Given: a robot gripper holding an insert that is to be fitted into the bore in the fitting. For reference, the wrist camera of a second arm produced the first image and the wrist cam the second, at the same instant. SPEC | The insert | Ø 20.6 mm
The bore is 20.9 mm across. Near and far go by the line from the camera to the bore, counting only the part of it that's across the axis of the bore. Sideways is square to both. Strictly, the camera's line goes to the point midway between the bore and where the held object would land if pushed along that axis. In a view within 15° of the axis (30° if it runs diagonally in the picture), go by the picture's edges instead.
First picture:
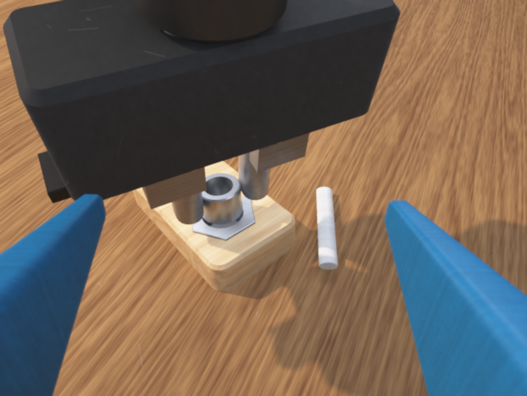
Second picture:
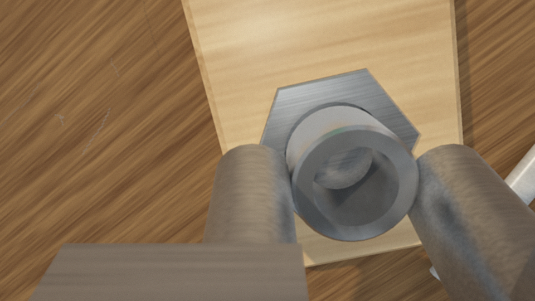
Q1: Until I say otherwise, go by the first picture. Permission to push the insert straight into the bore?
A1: Yes. It's lined up and straight, so push it straight in.
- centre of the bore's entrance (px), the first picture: (222, 213)
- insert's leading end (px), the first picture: (222, 209)
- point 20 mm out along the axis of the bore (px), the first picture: (217, 182)
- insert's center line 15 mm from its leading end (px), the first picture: (218, 186)
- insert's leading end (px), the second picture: (337, 156)
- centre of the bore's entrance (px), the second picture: (335, 152)
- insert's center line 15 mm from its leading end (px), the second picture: (355, 187)
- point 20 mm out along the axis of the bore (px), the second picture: (359, 192)
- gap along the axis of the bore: 2.7 mm
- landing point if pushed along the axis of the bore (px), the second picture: (335, 152)
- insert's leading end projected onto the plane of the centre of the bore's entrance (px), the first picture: (222, 213)
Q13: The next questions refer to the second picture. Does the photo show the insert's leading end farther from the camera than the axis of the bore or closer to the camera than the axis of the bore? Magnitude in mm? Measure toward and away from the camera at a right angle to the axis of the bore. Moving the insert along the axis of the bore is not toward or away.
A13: farther, 0.1 mm
